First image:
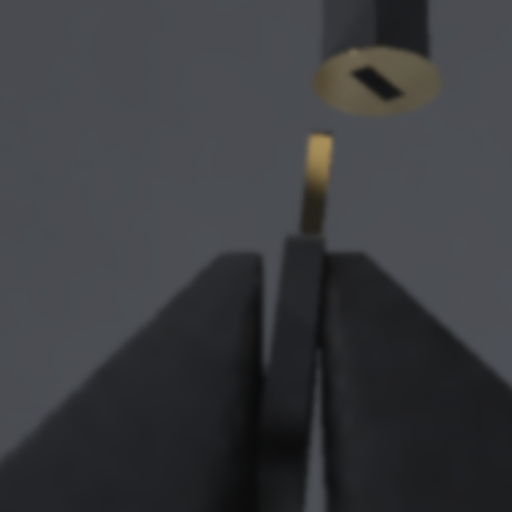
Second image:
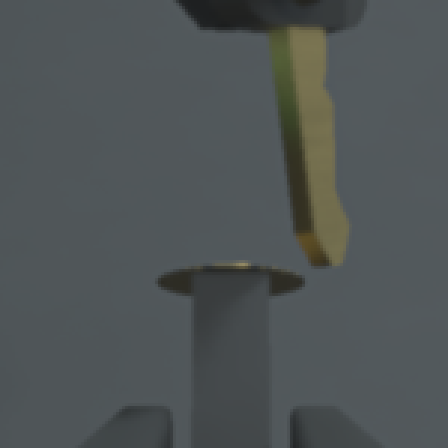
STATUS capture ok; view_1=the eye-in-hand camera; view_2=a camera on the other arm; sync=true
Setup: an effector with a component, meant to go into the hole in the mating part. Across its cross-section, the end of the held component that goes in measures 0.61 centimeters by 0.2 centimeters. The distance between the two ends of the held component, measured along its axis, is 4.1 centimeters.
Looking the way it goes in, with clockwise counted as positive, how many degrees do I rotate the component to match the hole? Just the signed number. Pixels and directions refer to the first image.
-36

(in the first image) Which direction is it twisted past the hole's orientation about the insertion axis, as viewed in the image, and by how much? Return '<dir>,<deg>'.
clockwise,36

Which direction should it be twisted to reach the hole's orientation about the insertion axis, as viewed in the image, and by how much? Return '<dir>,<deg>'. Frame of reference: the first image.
counterclockwise,36

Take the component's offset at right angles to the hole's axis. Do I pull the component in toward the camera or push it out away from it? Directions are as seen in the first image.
Pull it in toward the camera, 6.7 mm.

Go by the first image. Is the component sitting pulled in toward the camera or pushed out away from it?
Pushed out away from the camera, 6.7 mm.

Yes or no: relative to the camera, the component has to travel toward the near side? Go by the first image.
Yes

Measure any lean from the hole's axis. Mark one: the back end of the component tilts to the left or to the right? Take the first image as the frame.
left

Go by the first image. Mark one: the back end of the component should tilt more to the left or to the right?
right

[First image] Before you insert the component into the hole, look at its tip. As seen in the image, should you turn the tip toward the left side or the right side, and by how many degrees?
The left side, 3 degrees

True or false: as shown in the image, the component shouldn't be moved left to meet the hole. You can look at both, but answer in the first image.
True

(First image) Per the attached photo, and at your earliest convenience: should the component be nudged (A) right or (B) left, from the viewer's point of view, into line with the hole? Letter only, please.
A

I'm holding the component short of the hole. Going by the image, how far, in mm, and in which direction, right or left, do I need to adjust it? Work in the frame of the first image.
5.3 mm, right

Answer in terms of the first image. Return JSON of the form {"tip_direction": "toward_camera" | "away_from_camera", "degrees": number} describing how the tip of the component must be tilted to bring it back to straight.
{"tip_direction": "toward_camera", "degrees": 19}

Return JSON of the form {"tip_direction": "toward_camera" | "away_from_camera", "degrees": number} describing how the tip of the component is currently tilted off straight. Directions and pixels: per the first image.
{"tip_direction": "away_from_camera", "degrees": 19}

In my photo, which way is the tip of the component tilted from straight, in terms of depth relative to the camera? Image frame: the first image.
Away from the camera
